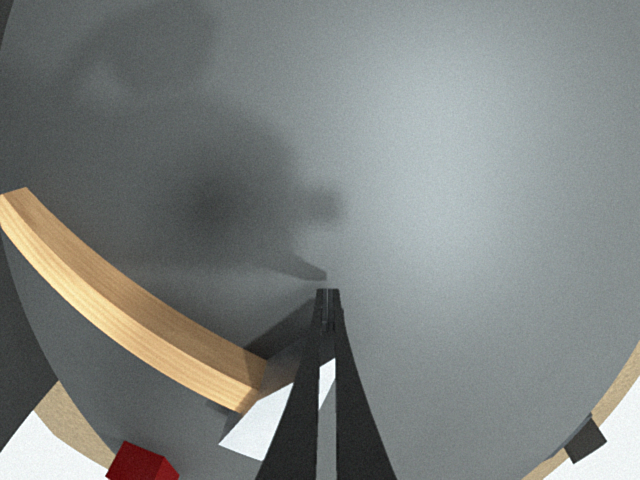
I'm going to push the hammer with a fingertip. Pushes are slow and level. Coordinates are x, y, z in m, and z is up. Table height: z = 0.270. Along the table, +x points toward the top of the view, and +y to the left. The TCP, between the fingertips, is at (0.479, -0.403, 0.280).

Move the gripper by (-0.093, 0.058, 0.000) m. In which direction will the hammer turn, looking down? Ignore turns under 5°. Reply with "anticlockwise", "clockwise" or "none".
anticlockwise

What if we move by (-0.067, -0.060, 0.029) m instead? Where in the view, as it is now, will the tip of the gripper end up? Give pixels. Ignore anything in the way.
(441, 426)

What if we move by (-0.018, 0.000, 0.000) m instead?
(327, 326)

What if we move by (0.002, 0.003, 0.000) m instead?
(321, 288)
